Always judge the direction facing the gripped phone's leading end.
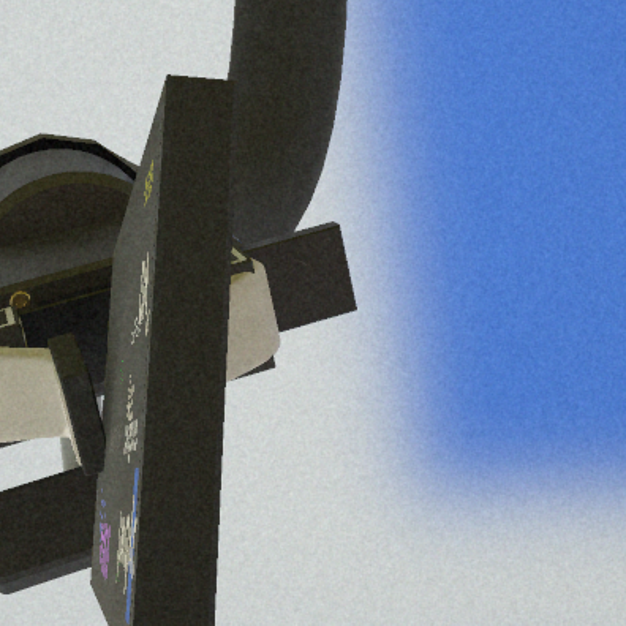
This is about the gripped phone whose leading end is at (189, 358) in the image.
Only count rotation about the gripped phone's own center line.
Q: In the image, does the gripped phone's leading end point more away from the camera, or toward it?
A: toward

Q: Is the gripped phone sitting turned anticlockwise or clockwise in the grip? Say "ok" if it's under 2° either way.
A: clockwise

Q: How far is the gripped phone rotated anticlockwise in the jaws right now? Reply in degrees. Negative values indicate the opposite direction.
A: -19
